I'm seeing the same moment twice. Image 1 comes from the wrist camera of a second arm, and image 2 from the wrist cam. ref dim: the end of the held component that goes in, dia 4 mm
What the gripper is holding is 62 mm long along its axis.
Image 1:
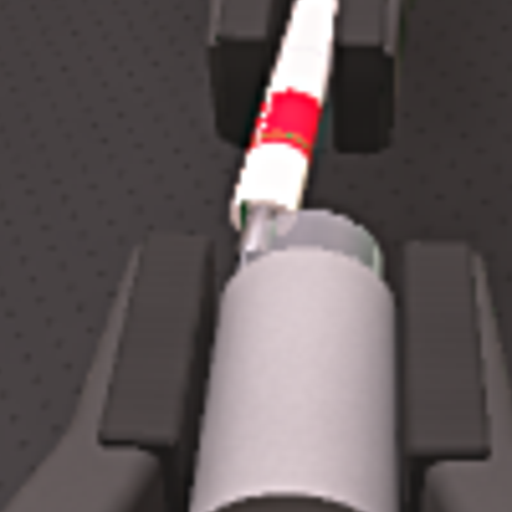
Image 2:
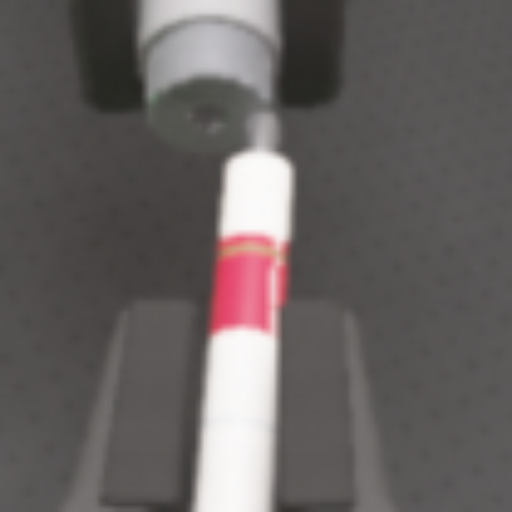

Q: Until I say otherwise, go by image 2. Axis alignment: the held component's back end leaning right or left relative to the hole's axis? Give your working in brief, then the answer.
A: Tip at (262, 122)
50 mm back along its center line: (235, 481)
If it were straight, that would be at (277, 482)
The difference has a component of 42.7 px left
At about 9.55 px/mm, that's 42.7 / 9.55 = 4.5 mm
Its back end leans asin(4.5 / 50) = 5° that way, so its tip points right
=> Left

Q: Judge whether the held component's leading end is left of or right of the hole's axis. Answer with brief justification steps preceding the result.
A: Tip at (262, 122), hole at (209, 117)
Gap along the axis ≈ 0.9 mm
Pushed straight in, it lands at (262, 117)
Its miss has a component of 53.5 px right
Scale that way ≈ 7.78 px/mm
Offset = 53.5 / 7.78 = 6.9 mm
=> Right
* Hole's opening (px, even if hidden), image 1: (311, 264)
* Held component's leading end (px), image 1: (251, 259)
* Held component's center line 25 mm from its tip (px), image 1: (284, 140)
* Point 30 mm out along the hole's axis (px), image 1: (320, 122)
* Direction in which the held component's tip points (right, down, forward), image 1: [-0.11, 0.50, -0.86]
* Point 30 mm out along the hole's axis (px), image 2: (210, 316)
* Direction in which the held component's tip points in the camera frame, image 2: [0.05, -0.75, 0.66]
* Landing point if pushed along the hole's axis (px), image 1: (251, 264)
